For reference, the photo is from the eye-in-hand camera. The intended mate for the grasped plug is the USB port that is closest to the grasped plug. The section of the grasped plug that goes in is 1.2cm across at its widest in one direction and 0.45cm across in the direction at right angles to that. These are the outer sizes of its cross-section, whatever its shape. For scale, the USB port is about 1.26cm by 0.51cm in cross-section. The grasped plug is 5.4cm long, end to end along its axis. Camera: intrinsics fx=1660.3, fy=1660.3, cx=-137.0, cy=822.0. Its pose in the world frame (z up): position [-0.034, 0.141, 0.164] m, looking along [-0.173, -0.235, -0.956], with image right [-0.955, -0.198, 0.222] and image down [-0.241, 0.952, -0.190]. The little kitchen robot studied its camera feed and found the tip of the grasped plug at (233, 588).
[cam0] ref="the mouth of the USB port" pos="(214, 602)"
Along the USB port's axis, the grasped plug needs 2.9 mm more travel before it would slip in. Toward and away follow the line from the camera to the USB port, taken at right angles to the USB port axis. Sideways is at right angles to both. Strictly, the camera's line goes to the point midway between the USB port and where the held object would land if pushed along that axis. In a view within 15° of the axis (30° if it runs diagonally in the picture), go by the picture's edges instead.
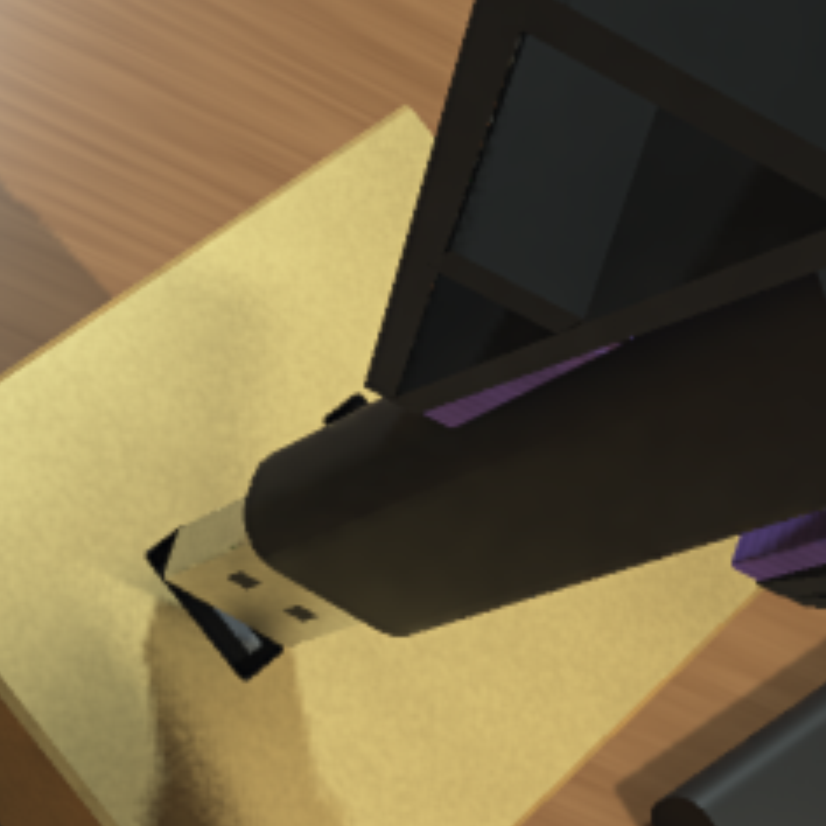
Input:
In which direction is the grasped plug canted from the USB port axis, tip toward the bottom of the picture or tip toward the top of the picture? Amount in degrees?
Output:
up, 10 deg
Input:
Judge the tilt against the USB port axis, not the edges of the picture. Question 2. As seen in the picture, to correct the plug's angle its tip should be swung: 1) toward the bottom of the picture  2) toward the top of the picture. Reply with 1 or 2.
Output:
1
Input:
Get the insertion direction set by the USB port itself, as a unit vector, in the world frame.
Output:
[0.05, 0.07, -1.00]
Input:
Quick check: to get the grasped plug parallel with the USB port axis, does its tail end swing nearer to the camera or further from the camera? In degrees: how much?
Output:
nearer, 1 deg
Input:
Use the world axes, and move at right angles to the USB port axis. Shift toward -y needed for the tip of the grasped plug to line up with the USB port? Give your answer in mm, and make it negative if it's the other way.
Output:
0
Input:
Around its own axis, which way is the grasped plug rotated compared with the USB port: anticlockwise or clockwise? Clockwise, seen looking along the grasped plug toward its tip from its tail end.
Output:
anticlockwise
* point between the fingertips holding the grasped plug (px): (614, 429)
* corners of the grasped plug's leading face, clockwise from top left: (178, 525), (302, 598), (287, 650), (161, 578)
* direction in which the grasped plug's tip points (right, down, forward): [-0.40, 0.11, 0.91]
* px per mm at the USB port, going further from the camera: 10.9
